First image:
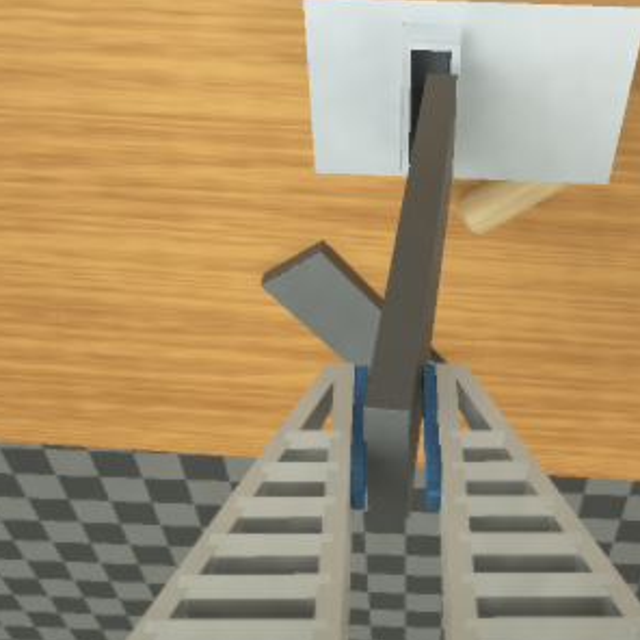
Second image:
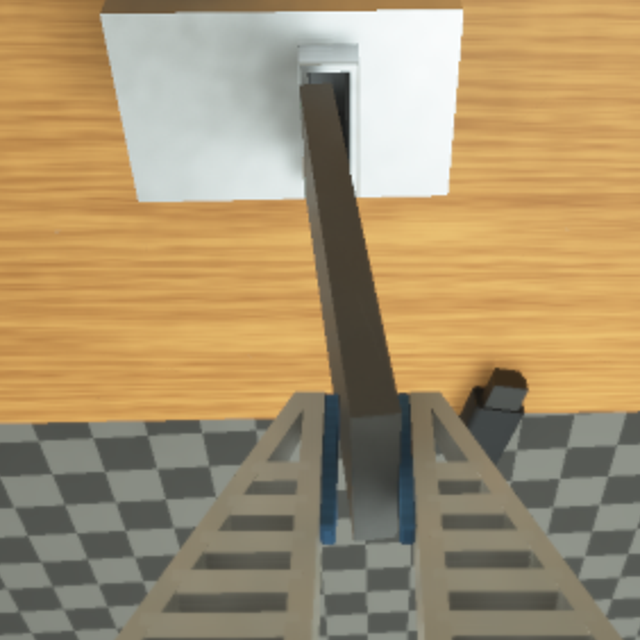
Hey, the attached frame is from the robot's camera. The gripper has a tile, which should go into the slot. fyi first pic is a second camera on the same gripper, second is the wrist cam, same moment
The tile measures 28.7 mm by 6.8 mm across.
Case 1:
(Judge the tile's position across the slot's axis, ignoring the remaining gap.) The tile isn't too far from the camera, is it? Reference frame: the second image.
No, it isn't.
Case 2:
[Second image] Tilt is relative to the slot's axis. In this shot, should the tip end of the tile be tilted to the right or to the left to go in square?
It should be tilted to the right.
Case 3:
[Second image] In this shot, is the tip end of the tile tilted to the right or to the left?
It's tilted to the left.
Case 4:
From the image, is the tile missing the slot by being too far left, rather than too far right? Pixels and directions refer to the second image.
Yes
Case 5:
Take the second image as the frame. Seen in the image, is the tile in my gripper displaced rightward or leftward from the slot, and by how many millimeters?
Leftward, 2.8 mm
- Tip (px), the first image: (440, 129)
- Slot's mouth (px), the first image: (428, 111)
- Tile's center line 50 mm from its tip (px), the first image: (417, 275)
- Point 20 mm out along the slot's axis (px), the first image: (426, 160)
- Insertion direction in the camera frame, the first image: [0.04, -0.70, 0.71]
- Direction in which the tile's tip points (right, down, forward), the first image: [0.12, -0.70, 0.70]
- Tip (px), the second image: (318, 143)
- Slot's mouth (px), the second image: (330, 135)
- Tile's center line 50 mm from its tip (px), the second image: (342, 288)
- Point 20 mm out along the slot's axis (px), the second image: (332, 185)
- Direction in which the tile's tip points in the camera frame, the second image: [-0.13, -0.68, 0.73]
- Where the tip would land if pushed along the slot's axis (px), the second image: (317, 130)
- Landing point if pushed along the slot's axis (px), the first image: (440, 116)
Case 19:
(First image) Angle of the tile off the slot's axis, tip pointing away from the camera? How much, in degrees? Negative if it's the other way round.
-0.6
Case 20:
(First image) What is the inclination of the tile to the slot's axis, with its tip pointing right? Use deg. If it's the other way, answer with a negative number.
4.2
